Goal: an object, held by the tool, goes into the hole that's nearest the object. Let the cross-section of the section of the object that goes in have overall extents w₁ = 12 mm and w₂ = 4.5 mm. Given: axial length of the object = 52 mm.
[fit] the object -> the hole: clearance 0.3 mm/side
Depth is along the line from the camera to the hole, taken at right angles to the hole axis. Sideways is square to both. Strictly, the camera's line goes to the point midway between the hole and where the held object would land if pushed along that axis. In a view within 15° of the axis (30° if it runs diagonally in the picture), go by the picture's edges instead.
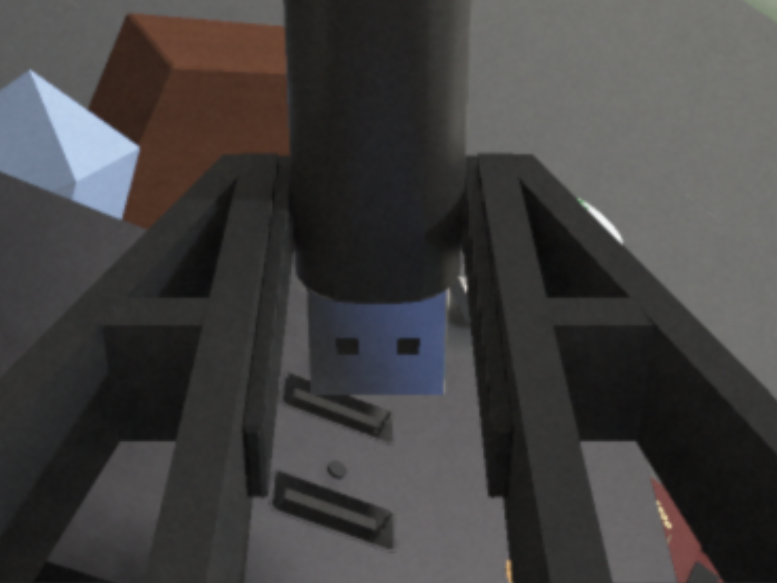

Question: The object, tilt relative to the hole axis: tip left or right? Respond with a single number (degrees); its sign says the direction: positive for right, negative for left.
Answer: 24
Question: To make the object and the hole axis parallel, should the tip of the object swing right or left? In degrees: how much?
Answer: 24° left
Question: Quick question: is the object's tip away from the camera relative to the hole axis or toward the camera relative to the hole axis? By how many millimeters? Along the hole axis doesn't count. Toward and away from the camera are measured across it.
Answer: 0.7 mm away
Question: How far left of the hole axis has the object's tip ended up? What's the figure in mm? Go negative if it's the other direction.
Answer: 3.1
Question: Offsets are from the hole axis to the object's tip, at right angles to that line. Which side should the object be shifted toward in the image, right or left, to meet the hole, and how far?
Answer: Right, 3.1 mm
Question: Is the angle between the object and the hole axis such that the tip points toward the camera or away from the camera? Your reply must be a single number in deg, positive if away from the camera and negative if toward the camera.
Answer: 10
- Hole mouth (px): (334, 510)
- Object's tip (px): (377, 380)
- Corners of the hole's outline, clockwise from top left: (275, 470), (393, 512), (393, 551), (271, 508)
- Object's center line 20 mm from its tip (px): (377, 190)
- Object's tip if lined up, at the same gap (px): (404, 403)
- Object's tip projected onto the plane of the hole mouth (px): (309, 488)
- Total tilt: 26°
